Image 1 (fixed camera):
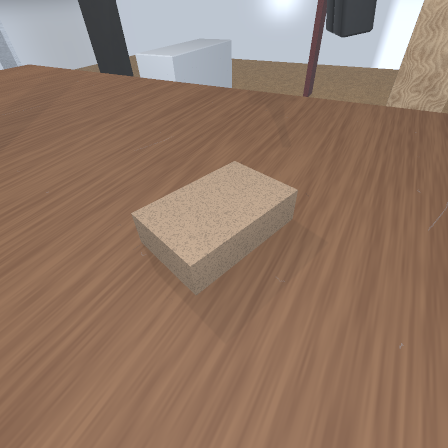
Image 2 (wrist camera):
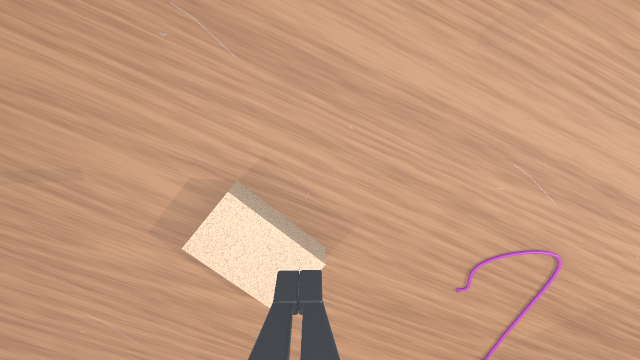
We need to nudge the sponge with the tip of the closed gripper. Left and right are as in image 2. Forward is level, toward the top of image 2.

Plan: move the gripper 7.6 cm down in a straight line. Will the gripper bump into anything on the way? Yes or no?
No
